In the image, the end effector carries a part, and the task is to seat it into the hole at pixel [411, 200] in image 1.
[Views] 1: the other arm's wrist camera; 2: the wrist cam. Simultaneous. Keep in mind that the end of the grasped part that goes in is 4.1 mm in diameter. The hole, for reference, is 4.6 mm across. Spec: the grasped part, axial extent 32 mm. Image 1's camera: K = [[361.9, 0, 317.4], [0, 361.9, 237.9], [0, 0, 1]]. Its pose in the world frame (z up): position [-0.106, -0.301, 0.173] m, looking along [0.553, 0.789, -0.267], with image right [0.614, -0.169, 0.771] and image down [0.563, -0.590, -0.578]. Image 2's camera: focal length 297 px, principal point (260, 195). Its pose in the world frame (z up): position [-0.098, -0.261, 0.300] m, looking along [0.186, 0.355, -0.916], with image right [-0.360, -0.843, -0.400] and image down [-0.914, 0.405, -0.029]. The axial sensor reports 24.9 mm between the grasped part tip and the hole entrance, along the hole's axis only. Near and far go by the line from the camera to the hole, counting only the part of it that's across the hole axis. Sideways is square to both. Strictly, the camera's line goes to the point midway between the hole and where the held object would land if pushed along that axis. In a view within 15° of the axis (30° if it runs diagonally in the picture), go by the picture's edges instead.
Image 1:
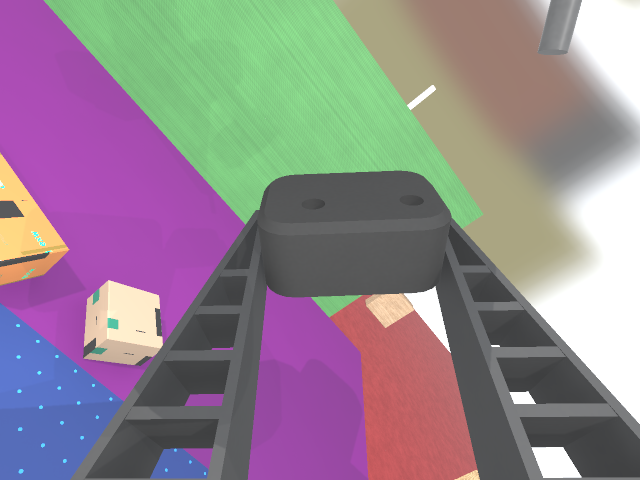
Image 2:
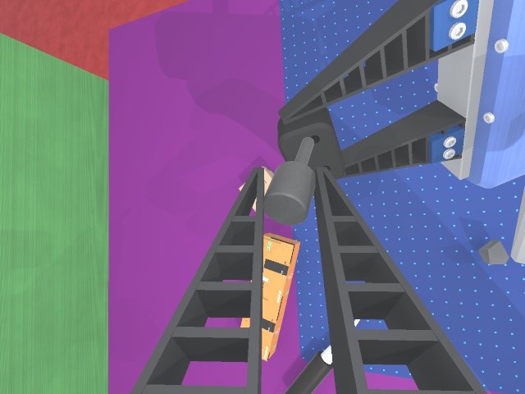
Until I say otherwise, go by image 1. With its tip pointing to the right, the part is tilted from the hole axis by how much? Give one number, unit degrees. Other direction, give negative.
-1
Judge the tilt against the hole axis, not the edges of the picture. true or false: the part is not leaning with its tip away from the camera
true
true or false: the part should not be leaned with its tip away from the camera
false
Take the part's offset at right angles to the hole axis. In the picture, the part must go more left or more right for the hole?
More left
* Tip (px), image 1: (552, 52)
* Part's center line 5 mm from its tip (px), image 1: (562, 15)
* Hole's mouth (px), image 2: (314, 139)
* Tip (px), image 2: (308, 141)
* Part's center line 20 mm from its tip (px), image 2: (294, 180)
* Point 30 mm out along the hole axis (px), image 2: (322, 189)
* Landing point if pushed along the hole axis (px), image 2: (302, 102)
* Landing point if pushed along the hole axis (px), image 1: (511, 198)
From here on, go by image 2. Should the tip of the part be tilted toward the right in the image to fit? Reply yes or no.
no
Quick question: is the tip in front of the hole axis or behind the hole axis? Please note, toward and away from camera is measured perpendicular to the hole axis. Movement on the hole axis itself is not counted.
In front
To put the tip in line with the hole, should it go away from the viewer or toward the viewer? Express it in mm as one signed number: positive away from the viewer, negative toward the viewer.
19
